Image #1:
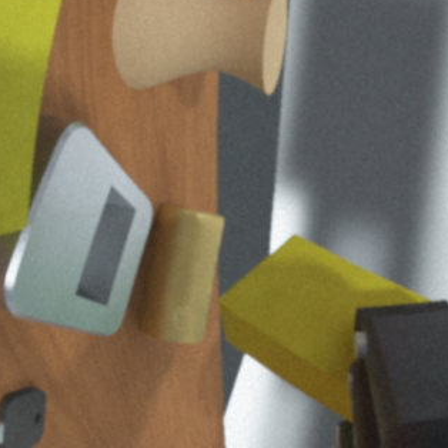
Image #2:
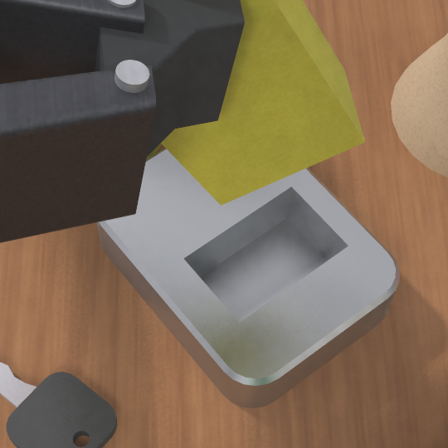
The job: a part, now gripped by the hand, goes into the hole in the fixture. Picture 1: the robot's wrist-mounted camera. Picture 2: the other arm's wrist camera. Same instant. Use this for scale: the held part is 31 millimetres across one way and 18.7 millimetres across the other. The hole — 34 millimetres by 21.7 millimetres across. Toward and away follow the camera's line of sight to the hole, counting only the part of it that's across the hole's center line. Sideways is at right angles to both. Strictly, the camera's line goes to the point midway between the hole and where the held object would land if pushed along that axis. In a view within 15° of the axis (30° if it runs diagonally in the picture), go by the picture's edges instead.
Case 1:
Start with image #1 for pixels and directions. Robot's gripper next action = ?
Tilt the part's tail end 19° up in the image and 21° away from the camera, pivoting on its leading end. Roll it 29° counterclockwise, as seen from its tail end. Move the part 1.4 mm toward the camera. Then slide it straight in.
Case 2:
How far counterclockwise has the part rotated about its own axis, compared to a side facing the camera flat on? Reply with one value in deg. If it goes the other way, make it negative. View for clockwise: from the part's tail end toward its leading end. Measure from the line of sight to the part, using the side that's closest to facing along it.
-30
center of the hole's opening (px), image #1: (108, 248)
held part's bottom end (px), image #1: (258, 286)
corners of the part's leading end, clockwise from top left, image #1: (217, 299), (290, 236), (291, 274), (225, 335)
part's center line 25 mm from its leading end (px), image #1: (333, 330)
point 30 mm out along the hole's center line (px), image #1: (200, 273)
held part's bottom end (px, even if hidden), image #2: (284, 140)
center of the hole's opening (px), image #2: (266, 252)
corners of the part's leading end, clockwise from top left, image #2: (213, 137), (343, 76), (361, 142), (225, 202)
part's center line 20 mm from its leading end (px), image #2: (239, 81)
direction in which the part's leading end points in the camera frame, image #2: [0.47, 0.38, 0.80]
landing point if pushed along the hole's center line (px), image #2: (270, 256)
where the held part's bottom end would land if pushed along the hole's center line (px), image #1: (109, 249)
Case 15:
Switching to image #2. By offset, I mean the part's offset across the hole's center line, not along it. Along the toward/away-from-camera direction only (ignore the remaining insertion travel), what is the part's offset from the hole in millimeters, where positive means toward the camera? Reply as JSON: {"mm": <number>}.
{"mm": 0.9}
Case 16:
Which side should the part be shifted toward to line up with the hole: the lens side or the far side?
the far side
